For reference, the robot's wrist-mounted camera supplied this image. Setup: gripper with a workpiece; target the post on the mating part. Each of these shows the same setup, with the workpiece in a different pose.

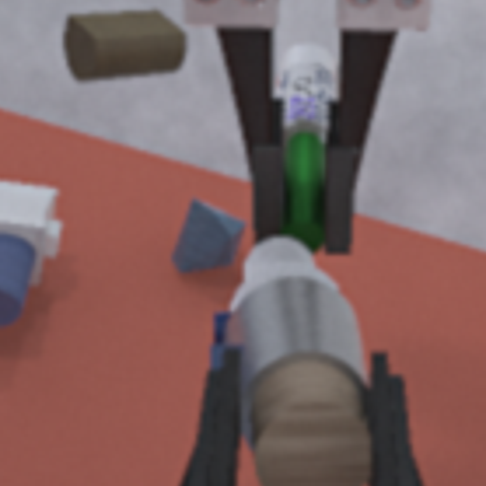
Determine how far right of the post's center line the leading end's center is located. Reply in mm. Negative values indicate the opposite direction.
-4.4
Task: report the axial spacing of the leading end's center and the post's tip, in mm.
8.3 mm

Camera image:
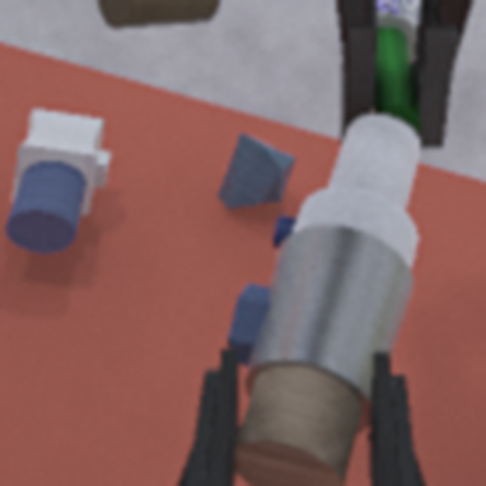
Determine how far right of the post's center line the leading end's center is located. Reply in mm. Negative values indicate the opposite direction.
-3.2
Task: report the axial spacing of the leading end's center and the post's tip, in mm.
8.8 mm

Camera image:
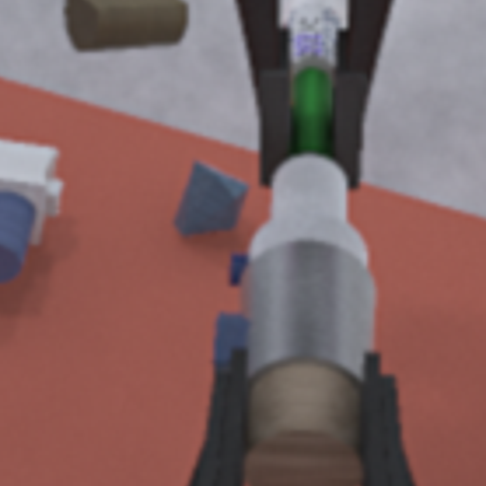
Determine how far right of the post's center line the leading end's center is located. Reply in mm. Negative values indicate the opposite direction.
0.0
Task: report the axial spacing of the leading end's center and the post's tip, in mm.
5.6 mm

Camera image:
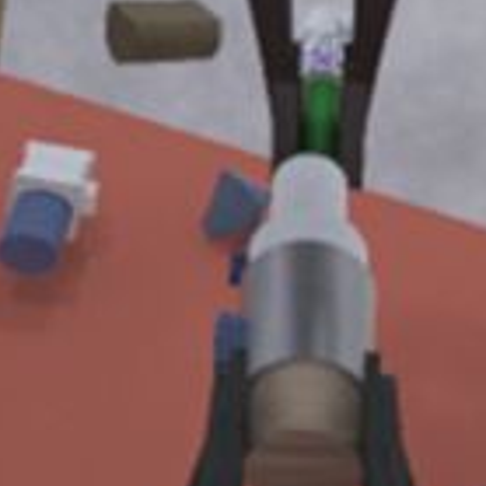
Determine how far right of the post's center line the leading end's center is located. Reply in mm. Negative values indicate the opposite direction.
-1.1
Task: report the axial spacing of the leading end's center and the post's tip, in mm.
25.2 mm

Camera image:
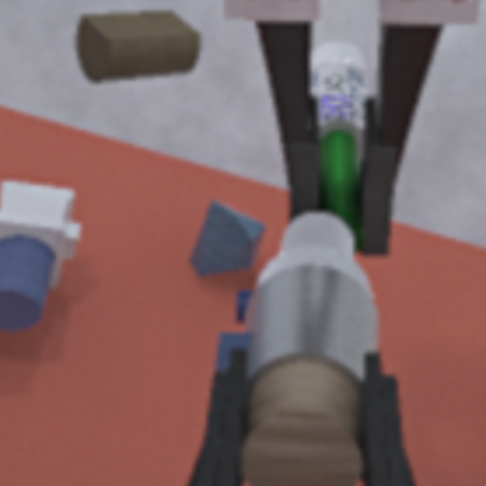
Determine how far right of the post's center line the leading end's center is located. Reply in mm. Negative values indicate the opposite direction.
-4.6
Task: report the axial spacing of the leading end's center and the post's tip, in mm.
1.7 mm

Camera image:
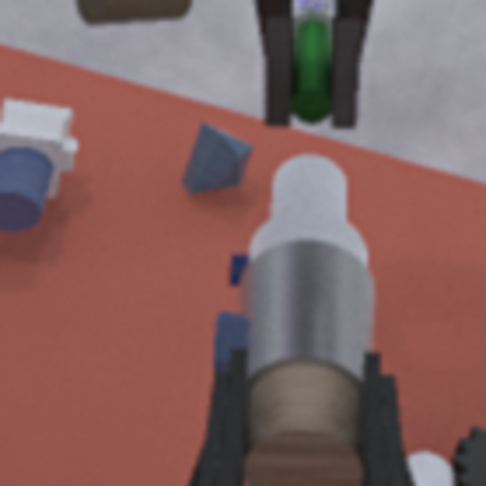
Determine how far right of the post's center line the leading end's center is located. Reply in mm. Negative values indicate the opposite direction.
0.0
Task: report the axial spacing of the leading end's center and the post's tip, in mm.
29.7 mm

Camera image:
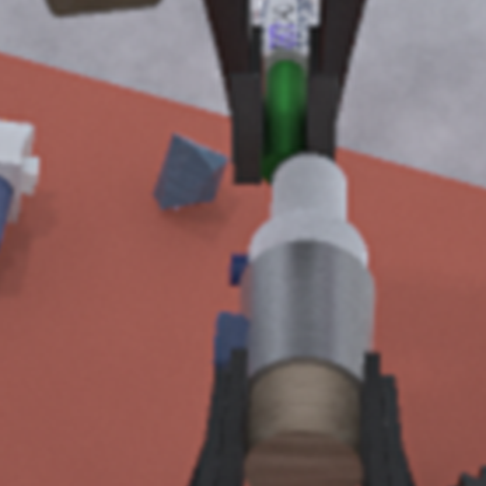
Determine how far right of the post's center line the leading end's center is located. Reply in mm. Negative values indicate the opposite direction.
5.3
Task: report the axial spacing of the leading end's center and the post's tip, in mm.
3.2 mm

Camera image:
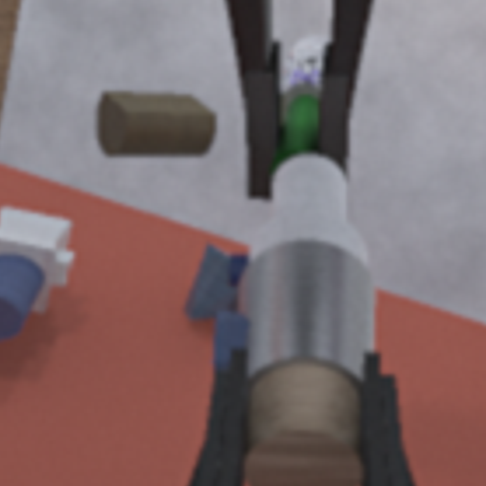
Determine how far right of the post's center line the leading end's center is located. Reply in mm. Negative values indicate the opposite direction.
3.7
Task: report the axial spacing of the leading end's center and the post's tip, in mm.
9.4 mm
